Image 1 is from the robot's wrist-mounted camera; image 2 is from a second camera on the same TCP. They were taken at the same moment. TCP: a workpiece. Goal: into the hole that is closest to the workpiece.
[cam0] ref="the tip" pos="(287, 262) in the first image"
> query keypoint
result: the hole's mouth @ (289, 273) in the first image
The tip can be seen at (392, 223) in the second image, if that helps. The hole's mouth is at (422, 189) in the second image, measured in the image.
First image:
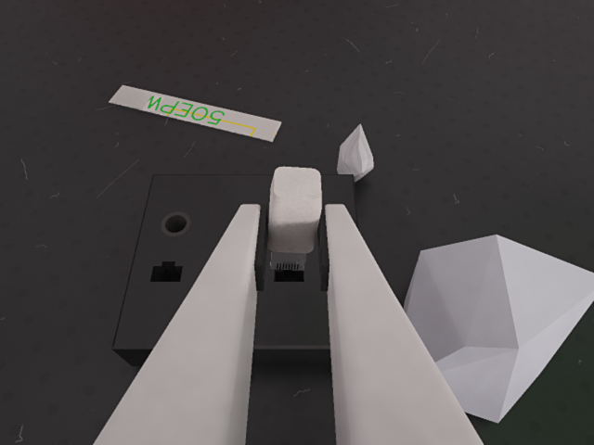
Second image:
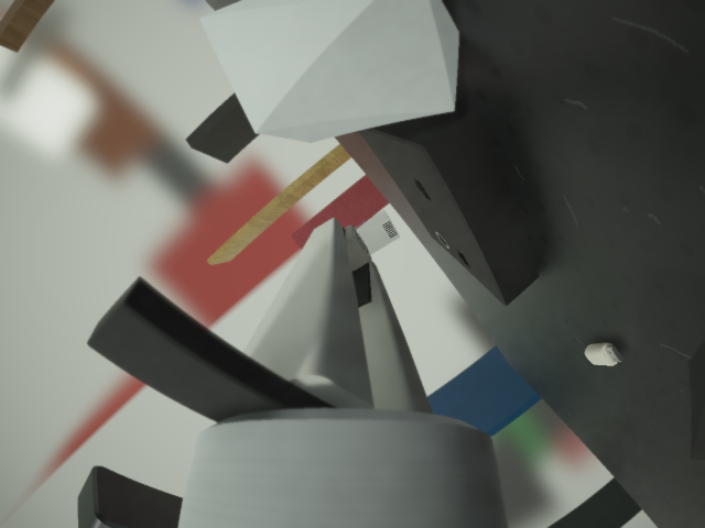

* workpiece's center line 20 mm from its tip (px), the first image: (291, 226)
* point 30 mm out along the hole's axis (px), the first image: (287, 234)
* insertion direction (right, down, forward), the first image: [0.00, 0.55, 0.83]
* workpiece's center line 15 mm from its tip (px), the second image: (361, 241)
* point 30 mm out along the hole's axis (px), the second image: (369, 232)
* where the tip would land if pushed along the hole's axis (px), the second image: (429, 194)
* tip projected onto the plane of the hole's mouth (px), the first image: (288, 286)
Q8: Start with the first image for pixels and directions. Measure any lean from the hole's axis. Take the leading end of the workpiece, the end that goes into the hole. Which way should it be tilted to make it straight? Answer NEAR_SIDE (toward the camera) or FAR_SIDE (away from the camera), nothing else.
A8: FAR_SIDE
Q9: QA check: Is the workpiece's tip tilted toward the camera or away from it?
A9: The tip is tilted 5.9° toward the camera.
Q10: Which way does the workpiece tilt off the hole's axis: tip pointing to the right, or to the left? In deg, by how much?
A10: left, 5.5°
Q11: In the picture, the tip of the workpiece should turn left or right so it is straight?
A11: right
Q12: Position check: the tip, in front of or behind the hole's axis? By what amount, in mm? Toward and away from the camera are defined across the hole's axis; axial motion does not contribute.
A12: in front, 5.5 mm
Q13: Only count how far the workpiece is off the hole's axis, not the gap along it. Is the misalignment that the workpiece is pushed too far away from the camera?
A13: No
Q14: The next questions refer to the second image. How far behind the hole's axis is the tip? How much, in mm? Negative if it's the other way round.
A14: -4.6
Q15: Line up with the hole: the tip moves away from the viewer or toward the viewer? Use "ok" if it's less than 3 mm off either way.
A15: away
